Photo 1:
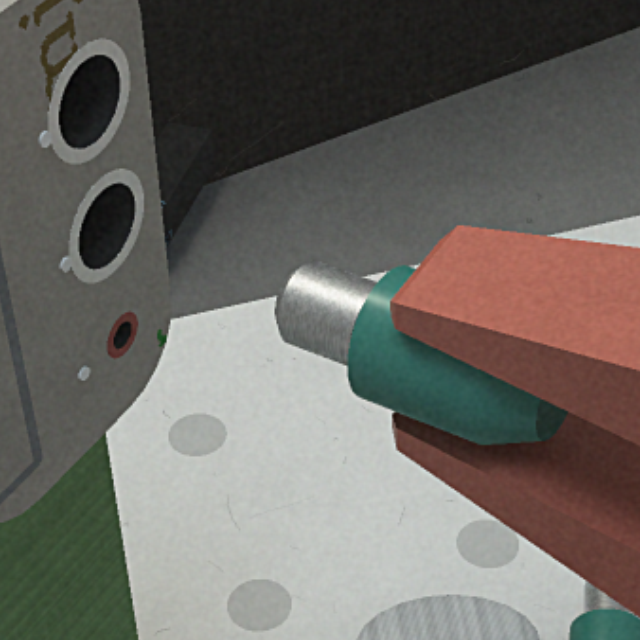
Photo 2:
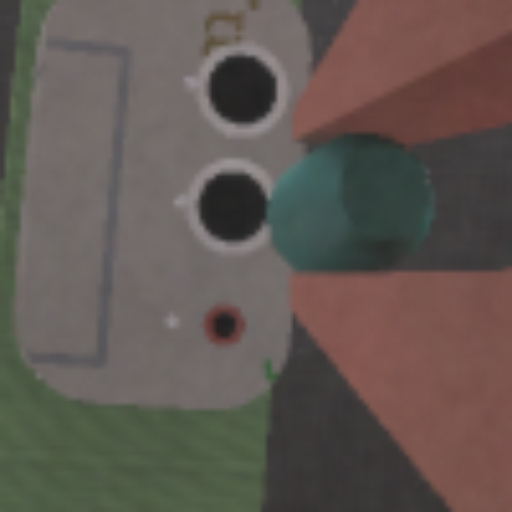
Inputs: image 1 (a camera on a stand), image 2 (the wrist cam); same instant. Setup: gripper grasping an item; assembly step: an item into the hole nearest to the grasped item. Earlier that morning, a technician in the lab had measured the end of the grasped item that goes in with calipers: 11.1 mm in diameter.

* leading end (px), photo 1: (292, 298)
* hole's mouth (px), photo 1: (107, 226)
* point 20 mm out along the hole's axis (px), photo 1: (234, 278)
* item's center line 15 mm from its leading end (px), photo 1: (392, 335)
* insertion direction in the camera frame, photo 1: [-0.85, -0.36, 0.38]
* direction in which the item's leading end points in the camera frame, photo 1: [-0.84, -0.31, 0.45]
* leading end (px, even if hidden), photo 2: (302, 230)
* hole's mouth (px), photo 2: (233, 206)
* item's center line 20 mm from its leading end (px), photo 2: (342, 211)
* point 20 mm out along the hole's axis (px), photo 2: (264, 199)
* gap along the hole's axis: 25.5 mm
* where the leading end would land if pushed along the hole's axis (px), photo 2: (258, 235)
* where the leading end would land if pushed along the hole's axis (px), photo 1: (131, 233)

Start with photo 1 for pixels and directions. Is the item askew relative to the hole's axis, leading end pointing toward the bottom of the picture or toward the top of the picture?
down

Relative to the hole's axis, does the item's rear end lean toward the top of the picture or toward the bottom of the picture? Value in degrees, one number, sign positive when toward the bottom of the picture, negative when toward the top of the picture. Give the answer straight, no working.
-2

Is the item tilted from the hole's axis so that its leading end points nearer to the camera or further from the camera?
further

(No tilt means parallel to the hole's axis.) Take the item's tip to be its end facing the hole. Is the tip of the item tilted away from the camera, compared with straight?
Yes

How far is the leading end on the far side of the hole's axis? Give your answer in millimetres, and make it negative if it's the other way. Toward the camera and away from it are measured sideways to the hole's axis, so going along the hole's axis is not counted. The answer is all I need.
6.3

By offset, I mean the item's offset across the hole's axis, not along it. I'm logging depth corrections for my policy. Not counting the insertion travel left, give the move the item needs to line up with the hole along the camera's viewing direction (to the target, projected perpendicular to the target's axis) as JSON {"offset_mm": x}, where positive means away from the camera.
{"offset_mm": -6.3}

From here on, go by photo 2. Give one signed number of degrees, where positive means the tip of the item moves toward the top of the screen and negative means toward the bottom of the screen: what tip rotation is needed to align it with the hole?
5

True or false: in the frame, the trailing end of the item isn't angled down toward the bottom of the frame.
True
